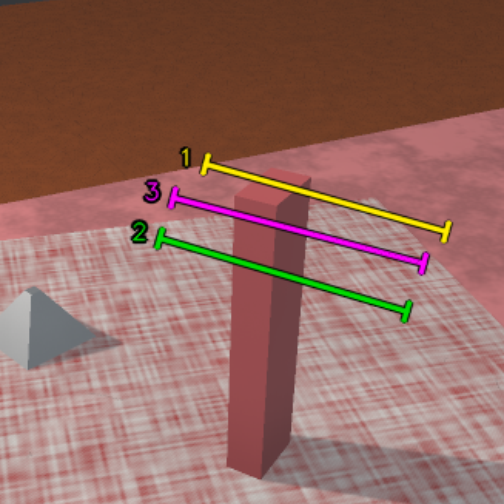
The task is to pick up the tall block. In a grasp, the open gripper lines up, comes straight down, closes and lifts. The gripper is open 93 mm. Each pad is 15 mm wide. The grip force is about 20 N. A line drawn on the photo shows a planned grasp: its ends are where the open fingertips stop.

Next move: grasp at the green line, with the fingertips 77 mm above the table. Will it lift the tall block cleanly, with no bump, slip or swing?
Yes.
